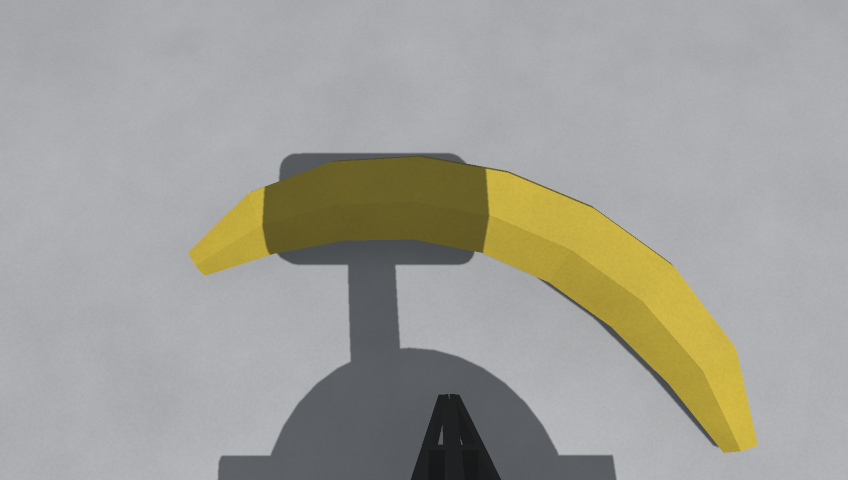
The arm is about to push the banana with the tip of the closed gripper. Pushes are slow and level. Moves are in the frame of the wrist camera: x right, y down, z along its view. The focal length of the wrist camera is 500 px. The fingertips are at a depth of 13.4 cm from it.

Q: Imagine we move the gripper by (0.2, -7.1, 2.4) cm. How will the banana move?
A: It slides, and turns clockwise by about 15° (seen from above).
